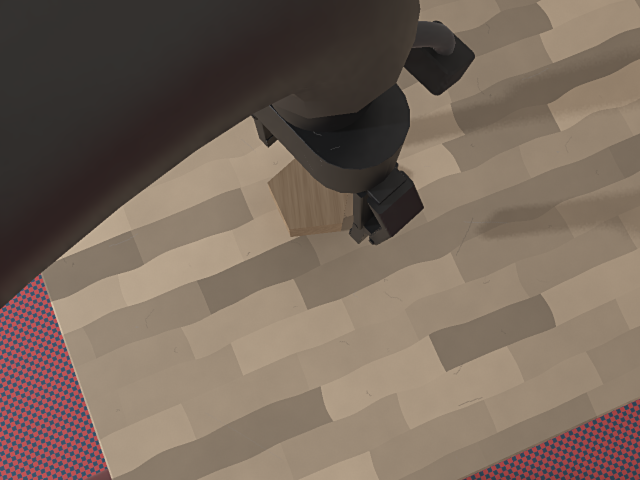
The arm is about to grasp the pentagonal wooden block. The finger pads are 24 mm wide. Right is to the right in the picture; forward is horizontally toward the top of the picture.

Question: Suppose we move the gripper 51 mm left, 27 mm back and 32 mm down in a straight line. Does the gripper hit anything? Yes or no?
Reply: No
